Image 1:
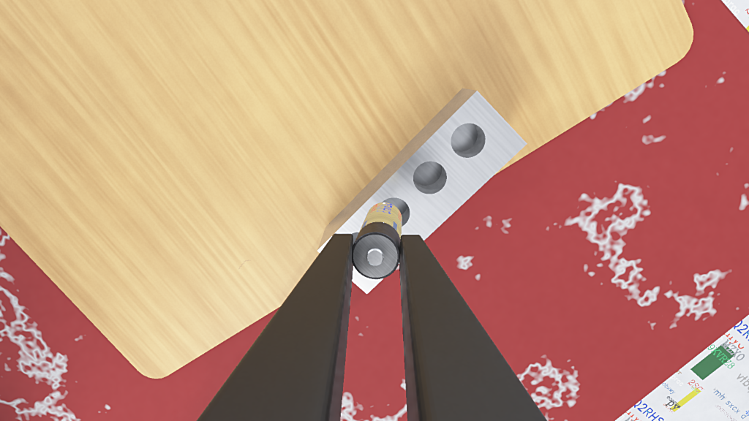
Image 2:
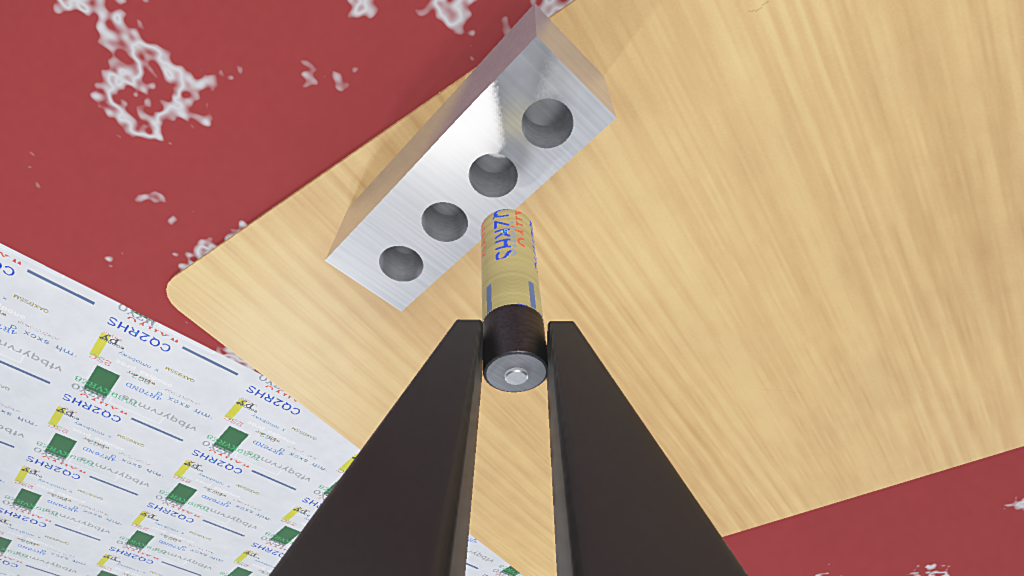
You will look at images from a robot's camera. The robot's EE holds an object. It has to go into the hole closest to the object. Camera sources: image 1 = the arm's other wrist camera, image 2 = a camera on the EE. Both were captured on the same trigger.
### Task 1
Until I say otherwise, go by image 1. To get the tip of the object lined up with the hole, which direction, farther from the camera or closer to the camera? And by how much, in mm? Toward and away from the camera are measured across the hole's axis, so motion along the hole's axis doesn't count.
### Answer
farther, 4.7 mm
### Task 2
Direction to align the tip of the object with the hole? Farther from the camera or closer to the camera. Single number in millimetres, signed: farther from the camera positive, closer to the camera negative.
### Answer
4.7
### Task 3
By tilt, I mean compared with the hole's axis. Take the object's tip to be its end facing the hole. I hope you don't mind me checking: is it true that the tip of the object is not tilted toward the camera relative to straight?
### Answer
Yes
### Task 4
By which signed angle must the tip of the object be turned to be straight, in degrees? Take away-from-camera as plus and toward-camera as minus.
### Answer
-6°
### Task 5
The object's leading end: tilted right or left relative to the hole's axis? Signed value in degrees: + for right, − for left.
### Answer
3
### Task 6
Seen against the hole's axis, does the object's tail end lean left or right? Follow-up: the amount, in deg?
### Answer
left, 3°
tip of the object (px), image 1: [384, 219]
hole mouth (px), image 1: [393, 213]
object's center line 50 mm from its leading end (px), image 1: [375, 256]
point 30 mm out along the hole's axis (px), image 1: [395, 236]
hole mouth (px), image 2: [493, 176]
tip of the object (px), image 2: [506, 229]
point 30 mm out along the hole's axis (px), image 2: [488, 230]
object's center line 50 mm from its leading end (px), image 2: [516, 373]
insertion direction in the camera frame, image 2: [0.02, -0.62, 0.79]
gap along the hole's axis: 22.5 mm
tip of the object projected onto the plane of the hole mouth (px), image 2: [508, 189]
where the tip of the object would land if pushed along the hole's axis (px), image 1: [383, 204]
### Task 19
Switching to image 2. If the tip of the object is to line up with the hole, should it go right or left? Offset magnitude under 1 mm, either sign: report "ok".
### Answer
left
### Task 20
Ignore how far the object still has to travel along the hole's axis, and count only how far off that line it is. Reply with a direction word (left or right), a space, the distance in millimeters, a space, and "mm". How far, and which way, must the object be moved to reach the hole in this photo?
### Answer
left 4.8 mm
